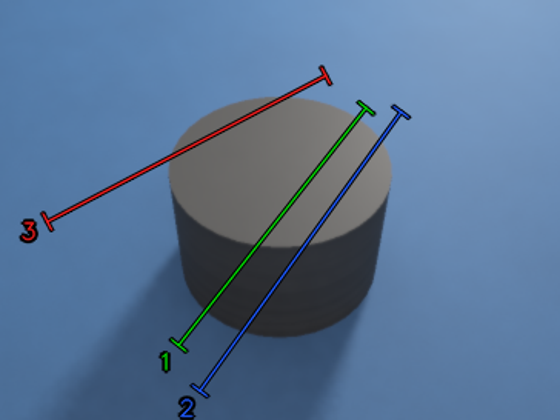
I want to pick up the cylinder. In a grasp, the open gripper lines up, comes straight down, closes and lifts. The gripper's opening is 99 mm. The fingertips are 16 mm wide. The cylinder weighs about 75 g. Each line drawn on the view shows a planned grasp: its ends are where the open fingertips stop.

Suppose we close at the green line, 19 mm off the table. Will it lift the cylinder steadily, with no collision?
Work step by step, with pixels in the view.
Open fingertips: (178, 345) and (366, 107)
Way in: clear.
The fingers overlap it by 16 mm from their tips.
Width at the pads: 54 mm
Once gripped, the pads press on it head-on.
Weight: about 75 g
Center of mass: (279, 212), 2 mm horizontally from the middle of where it's gripped
The pads can hold that.
Answer: Yes
